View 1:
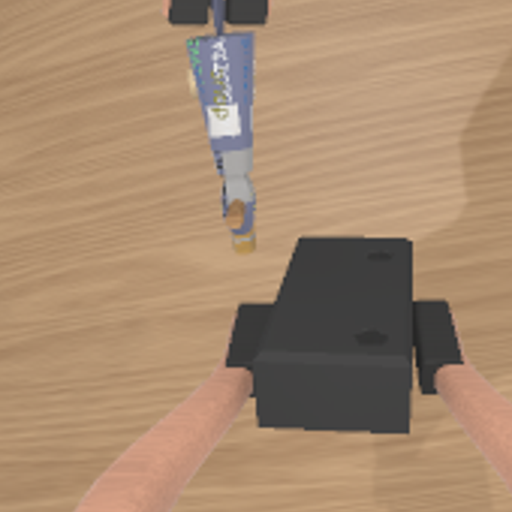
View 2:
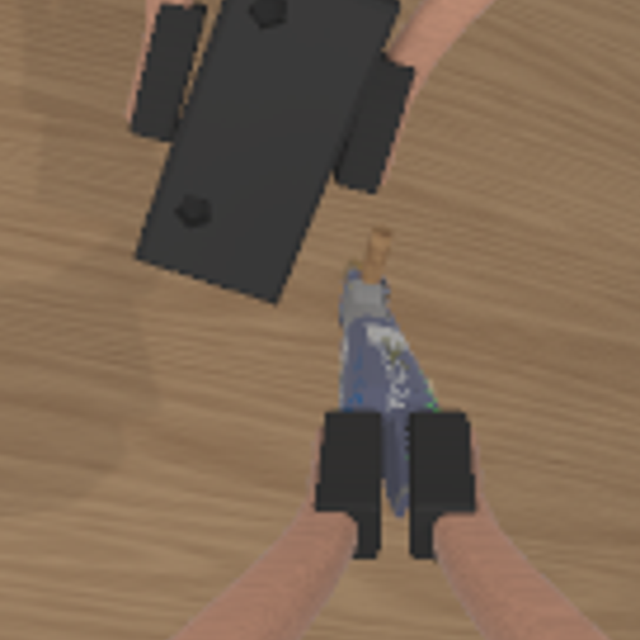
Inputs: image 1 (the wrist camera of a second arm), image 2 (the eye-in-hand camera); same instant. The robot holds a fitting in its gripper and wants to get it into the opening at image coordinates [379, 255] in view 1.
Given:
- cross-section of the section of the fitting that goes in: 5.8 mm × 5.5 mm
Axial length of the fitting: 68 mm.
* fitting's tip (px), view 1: (244, 250)
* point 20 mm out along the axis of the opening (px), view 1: (380, 172)
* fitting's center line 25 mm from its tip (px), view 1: (232, 148)
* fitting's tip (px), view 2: (357, 270)
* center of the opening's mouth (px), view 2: (193, 213)
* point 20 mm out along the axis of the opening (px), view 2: (184, 260)
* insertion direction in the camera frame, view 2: [-0.06, -0.56, 0.83]
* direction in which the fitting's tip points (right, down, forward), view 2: [-0.11, -0.59, 0.80]
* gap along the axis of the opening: 0 mm
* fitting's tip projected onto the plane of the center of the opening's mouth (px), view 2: (357, 270)
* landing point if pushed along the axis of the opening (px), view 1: (244, 251)

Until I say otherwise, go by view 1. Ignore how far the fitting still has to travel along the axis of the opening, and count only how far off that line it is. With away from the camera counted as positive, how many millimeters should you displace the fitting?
-5 mm

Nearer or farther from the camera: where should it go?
nearer

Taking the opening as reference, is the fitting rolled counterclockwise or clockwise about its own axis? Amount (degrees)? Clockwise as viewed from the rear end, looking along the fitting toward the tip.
Hard to tell from this view: probably between 13.0° clockwise and 24.0° counterclockwise. I'd look again from closer, or from another side.

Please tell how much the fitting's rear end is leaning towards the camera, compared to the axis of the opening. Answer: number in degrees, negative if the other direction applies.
-1.3

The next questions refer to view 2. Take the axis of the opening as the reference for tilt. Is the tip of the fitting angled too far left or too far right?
Too far left

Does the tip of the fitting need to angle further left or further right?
Further right
